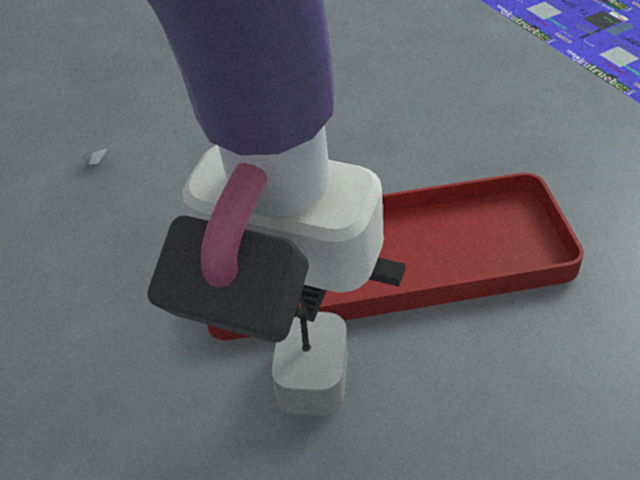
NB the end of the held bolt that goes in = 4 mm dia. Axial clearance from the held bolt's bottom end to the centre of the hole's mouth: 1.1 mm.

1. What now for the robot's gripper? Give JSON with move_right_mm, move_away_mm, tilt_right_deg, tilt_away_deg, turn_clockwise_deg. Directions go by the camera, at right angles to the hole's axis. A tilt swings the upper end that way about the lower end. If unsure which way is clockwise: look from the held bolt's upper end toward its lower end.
{"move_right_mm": -0.1, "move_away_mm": -0.2, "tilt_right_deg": 0, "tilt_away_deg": 0, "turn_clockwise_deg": 0}
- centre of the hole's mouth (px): (306,347)
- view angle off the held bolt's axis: 36.9°
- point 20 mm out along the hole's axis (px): (303,326)
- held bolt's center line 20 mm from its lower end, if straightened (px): (303,324)
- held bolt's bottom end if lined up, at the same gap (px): (305,346)
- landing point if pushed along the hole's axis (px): (306,347)
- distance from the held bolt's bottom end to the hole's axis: 0 mm
